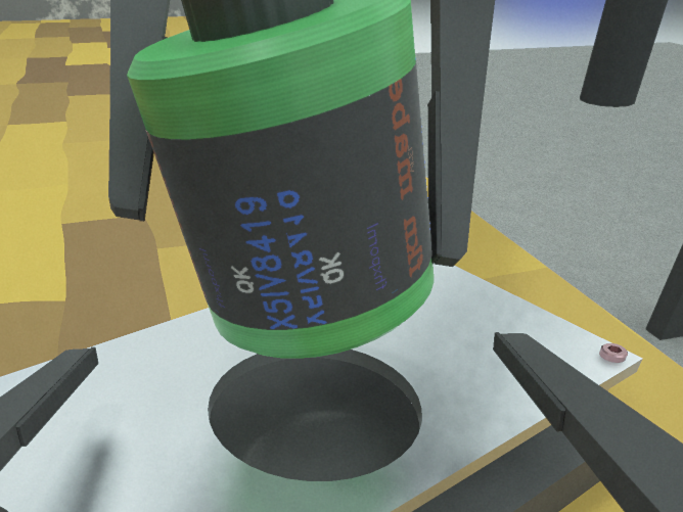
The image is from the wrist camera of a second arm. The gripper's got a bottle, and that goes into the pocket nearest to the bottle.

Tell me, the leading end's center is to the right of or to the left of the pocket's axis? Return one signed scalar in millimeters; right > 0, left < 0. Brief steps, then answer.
Leading end at (322, 298), pocket at (314, 403)
Gap along the axis ≈ 26.9 mm
Pushed straight in, it lands at (317, 394)
Its miss has a component of 2.9 px right
Scale that way ≈ 4.09 px/mm
Offset = 2.9 / 4.09 = 0.7 mm
=> +0.7
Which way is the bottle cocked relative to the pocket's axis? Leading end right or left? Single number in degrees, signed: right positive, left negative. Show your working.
Leading end at (322, 298)
50 mm back along its center line: (267, 43)
If it were straight, that would be at (334, 35)
The difference has a component of 66.5 px left
At about 5.92 px/mm, that's 66.5 / 5.92 = 11.2 mm
Its upper end leans asin(11.2 / 50) = 13° that way, so its leading end points right
=> +13
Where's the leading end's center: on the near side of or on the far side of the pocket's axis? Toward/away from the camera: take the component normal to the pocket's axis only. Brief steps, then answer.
Leading end at (322, 298), pocket at (314, 403)
Gap along the axis ≈ 26.9 mm
Pushed straight in, it lands at (317, 394)
Its miss has a component of 9.6 px to the far side
Scale that way ≈ 2.56 px/mm
Offset = 9.6 / 2.56 = 3.8 mm
=> far side
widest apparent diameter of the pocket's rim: 214 px
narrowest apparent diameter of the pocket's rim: 137 px
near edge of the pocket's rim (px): (311, 481)
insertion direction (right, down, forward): [-0.01, 0.79, 0.62]
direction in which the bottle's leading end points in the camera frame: [0.22, 0.77, 0.60]
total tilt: 13°
